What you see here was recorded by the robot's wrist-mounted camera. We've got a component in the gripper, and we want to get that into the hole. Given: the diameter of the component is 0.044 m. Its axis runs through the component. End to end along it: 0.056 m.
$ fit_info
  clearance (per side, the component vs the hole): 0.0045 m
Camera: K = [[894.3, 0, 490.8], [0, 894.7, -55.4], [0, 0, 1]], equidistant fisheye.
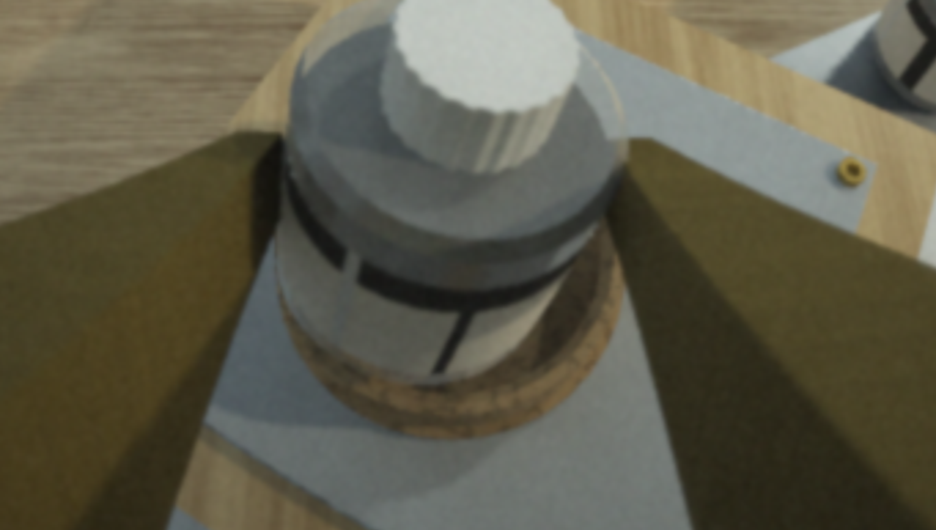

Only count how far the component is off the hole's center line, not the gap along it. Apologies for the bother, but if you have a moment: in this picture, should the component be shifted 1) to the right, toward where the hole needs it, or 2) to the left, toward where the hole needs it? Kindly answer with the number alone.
1
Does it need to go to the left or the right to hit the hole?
right
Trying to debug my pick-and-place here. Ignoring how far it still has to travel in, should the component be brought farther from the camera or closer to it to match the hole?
Farther
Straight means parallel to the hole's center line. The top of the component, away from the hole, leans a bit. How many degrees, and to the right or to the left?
12° to the right
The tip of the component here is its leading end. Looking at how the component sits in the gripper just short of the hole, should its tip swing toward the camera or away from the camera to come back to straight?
Its tip should swing 9° away from the camera.
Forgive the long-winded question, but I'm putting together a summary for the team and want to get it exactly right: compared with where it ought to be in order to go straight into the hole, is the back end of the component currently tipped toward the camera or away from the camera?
Away
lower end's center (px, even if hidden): (411, 263)
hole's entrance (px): (449, 242)
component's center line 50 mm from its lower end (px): (477, 70)
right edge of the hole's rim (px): (601, 227)
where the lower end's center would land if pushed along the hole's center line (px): (413, 275)
